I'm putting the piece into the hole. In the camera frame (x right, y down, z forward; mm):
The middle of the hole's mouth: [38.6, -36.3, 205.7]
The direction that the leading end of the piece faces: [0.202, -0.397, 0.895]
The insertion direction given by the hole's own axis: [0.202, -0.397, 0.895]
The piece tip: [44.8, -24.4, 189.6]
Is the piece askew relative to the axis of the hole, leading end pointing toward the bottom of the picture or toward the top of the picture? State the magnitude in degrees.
0.0°
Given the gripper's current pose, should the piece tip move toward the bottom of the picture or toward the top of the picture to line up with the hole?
Up
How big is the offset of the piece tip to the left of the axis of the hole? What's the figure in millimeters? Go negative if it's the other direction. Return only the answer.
-10.1
